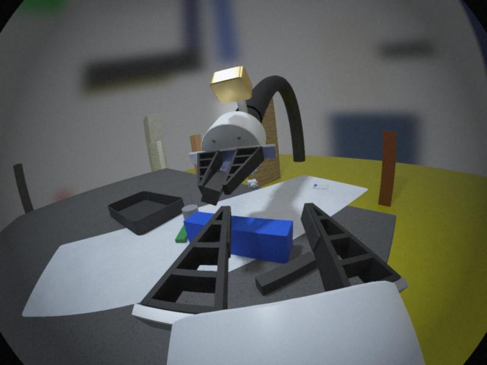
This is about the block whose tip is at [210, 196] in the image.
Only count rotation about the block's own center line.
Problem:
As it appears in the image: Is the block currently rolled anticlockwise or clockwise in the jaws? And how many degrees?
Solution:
Clockwise, 24°
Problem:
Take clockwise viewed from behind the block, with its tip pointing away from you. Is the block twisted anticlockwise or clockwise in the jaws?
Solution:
Anticlockwise
